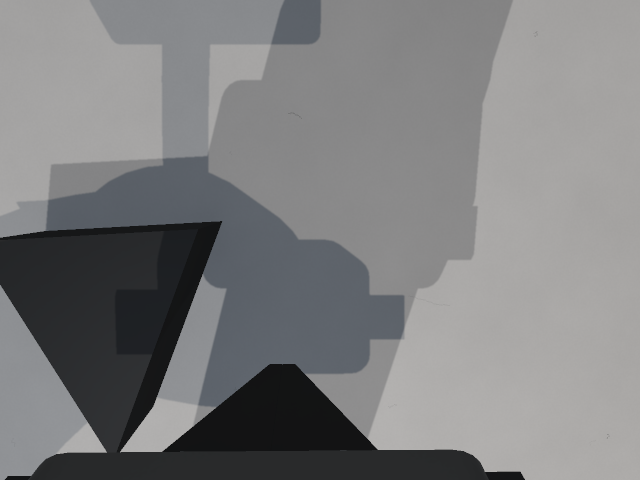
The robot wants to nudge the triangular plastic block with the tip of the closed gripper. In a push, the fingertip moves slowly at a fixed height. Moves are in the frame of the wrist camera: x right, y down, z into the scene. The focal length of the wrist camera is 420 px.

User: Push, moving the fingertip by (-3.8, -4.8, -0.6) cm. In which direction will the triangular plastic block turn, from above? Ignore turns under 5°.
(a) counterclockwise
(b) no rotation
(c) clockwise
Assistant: a

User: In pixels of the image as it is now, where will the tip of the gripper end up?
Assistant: (169, 237)

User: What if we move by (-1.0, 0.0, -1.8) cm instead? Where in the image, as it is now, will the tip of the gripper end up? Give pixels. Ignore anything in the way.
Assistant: (246, 389)

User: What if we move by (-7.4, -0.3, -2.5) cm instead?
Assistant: (23, 387)

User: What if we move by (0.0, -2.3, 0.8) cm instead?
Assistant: (284, 303)

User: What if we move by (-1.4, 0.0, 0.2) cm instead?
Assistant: (244, 370)

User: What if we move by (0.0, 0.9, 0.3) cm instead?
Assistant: (283, 395)
